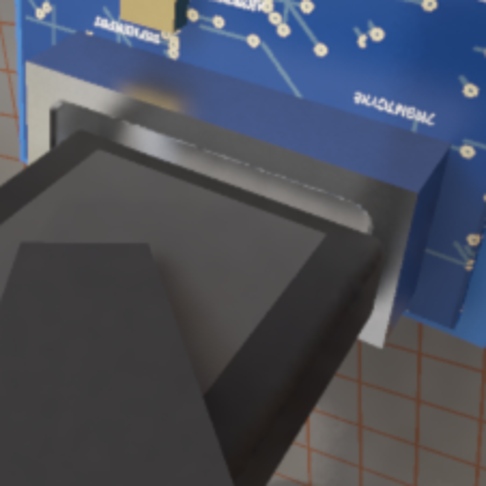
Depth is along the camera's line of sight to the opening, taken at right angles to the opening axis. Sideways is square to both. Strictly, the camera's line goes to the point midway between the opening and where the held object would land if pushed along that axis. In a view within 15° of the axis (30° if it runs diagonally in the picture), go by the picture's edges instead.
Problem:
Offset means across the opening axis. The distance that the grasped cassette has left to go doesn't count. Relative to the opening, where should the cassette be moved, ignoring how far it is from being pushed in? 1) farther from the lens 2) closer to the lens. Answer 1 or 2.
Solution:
1
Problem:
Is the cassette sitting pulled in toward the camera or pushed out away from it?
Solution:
Pulled in toward the camera, 0.9 mm.
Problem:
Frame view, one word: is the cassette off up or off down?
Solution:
down
